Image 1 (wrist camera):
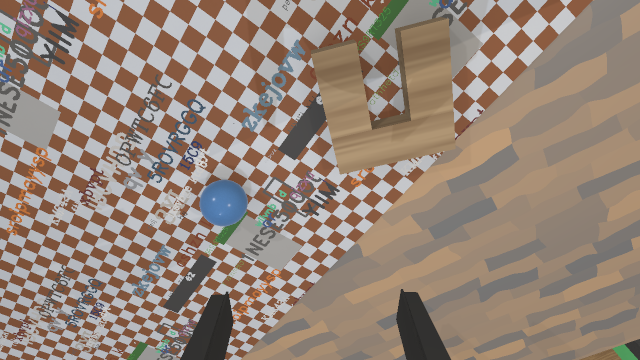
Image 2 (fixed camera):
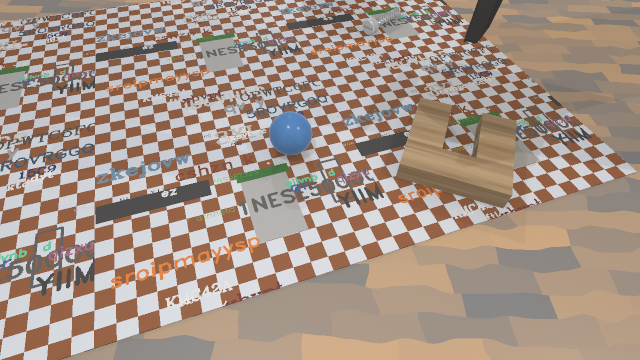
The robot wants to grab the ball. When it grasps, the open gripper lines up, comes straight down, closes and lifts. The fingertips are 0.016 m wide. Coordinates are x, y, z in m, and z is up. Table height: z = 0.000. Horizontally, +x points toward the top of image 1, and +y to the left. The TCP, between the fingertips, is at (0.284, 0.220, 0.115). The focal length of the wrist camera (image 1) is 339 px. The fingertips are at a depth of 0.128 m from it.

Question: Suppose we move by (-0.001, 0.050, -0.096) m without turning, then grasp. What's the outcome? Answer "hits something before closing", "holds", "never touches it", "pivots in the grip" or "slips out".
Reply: slips out

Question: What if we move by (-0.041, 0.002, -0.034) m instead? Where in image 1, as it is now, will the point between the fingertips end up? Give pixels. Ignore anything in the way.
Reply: (310, 308)

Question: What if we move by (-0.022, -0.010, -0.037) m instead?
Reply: (335, 276)

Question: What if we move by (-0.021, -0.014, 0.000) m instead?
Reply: (349, 340)

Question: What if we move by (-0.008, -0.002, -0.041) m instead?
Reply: (318, 250)

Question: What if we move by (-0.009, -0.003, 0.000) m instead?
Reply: (321, 322)

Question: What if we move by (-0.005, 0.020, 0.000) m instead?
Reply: (263, 315)

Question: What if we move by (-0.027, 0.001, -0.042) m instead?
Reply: (313, 276)

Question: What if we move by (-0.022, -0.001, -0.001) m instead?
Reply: (317, 341)
